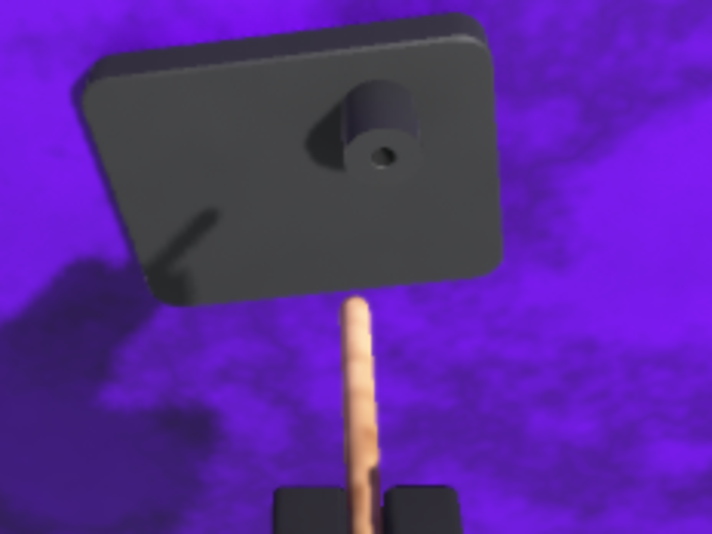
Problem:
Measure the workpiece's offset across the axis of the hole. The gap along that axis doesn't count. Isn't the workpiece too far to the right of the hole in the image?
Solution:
No
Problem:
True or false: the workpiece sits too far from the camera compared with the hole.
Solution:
False
